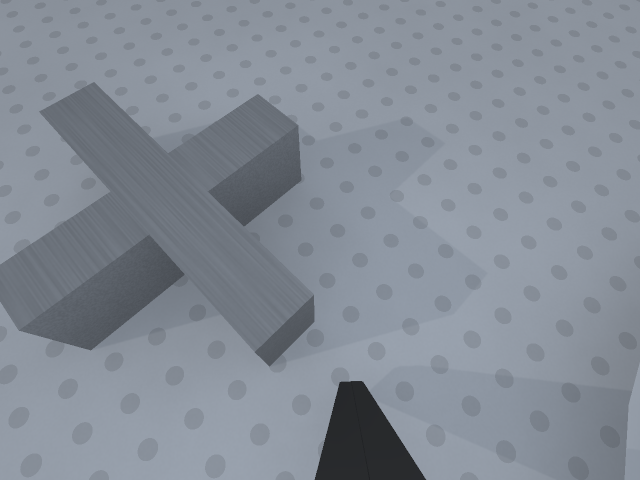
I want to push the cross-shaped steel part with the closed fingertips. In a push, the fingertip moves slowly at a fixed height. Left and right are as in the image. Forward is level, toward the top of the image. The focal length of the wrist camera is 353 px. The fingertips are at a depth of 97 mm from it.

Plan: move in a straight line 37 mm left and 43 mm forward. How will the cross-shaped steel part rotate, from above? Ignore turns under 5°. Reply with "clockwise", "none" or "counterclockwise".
counterclockwise
